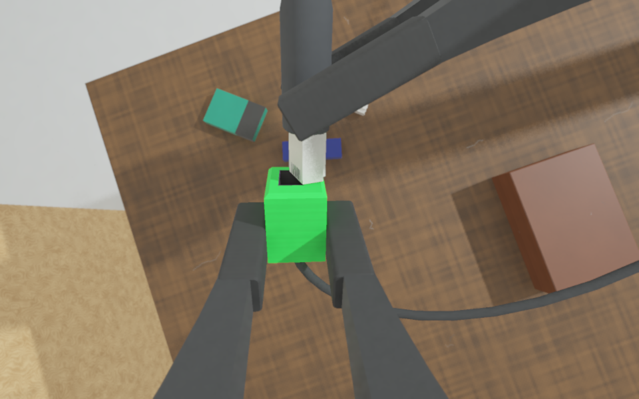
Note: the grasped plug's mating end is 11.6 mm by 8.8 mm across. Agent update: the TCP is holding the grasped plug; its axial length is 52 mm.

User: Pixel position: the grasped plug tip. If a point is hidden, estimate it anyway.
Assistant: (305, 176)
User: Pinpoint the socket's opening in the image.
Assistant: (290, 177)
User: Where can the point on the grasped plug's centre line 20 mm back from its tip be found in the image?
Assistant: (305, 112)
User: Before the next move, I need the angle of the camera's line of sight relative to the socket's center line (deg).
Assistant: 67.0
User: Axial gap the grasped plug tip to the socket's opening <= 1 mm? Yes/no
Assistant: Yes
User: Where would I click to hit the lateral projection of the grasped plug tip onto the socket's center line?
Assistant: (290, 176)
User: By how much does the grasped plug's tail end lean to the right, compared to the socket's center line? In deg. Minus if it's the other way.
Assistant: 0.4
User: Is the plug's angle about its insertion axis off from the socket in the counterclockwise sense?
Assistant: Yes.
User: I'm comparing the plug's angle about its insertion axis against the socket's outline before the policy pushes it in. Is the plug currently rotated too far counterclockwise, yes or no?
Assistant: Yes.
